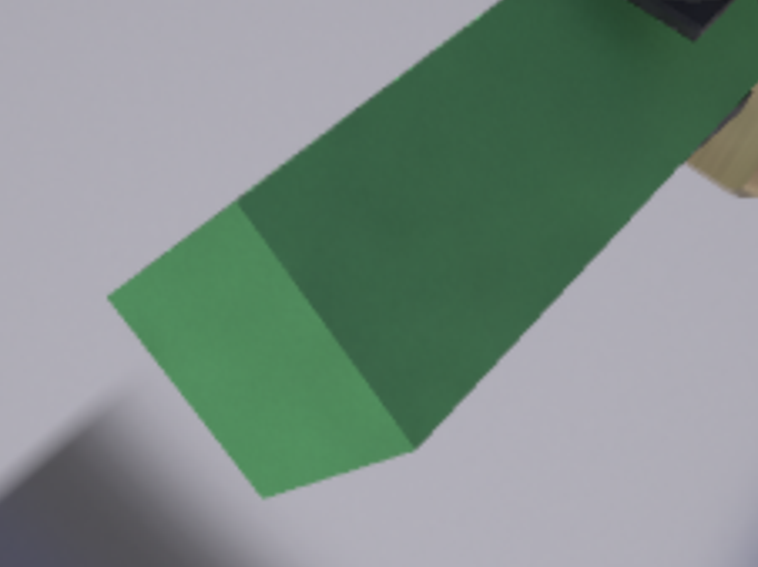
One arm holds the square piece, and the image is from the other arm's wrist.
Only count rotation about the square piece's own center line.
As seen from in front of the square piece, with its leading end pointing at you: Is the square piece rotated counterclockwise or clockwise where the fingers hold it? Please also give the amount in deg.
29 degrees clockwise
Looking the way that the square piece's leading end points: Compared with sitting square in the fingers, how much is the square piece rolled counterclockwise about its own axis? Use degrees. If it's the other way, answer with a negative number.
29
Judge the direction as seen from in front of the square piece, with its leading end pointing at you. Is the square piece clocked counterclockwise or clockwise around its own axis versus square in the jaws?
clockwise
